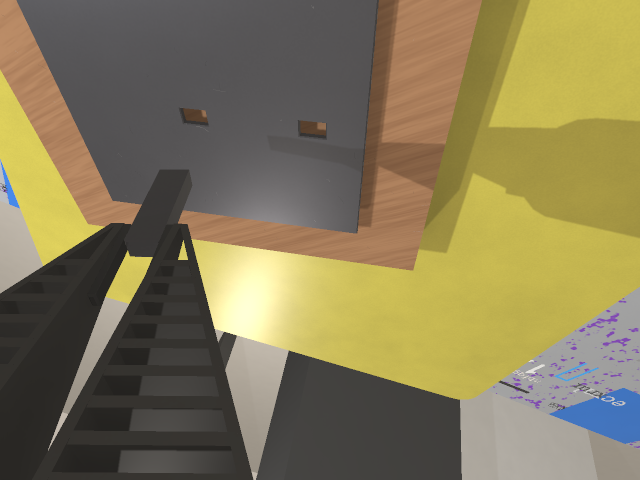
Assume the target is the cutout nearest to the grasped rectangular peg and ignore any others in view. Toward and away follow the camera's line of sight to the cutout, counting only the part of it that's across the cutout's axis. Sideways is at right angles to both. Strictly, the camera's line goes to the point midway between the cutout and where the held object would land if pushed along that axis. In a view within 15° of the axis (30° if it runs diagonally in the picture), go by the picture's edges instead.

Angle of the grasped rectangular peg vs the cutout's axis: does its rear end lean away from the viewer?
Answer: no

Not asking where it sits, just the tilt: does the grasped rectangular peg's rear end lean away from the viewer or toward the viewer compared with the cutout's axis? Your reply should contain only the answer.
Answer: toward

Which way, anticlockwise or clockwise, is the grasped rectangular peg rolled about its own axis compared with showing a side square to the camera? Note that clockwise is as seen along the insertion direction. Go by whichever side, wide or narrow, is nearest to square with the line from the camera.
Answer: anticlockwise

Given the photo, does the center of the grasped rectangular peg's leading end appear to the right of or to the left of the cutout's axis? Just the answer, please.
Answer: right

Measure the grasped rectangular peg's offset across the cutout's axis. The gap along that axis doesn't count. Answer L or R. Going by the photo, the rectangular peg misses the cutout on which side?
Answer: R

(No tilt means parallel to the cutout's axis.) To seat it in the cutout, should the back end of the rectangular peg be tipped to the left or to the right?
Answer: left

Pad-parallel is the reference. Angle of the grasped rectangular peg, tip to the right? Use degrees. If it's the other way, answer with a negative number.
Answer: 0.0
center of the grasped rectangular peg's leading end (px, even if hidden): (176, 176)
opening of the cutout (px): (194, 117)
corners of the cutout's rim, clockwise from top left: (179, 108), (205, 111), (208, 126), (183, 123)
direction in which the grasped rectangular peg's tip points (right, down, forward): [0.00, -0.66, 0.76]
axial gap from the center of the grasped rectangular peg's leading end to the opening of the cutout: 32.3 mm
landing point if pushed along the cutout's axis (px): (211, 120)
